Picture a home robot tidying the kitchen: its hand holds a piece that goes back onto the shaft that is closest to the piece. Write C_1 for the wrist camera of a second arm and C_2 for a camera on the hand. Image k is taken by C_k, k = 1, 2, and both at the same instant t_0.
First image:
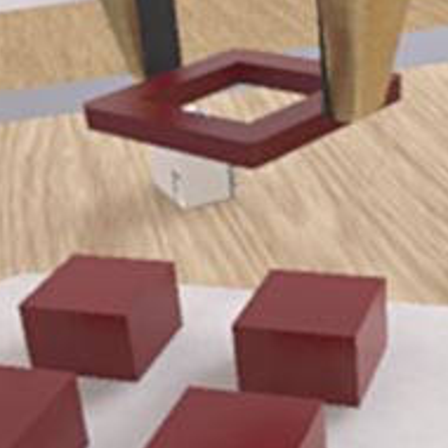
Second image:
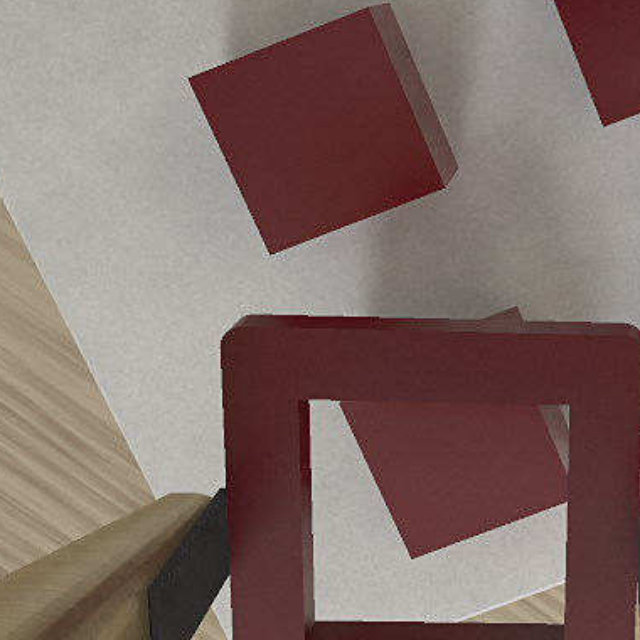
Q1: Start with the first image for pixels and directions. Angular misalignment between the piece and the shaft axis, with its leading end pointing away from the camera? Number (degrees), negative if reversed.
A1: 0
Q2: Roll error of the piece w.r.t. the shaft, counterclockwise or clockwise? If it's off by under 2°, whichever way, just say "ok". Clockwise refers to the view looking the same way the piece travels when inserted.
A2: clockwise
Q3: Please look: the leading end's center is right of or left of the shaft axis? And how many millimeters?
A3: left, 8.8 mm
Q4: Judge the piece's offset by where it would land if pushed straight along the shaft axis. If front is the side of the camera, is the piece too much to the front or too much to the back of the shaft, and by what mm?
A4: Too much to the front, 6.2 mm.
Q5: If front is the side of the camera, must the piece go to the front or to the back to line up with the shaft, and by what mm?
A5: To the back, 6.2 mm.
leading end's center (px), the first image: (245, 114)
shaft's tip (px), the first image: (310, 300)
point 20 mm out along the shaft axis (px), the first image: (304, 200)
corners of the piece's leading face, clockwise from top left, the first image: (81, 129), (238, 69), (406, 98), (254, 172)
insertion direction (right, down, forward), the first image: [0.07, 0.87, 0.49]
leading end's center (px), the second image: (440, 507)
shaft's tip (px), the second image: (459, 451)
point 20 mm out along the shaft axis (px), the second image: (440, 521)
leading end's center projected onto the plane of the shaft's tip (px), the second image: (478, 373)
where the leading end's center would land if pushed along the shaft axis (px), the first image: (264, 320)
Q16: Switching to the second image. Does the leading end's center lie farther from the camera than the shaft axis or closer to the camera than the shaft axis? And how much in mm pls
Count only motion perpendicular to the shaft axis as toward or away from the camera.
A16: closer, 10.8 mm
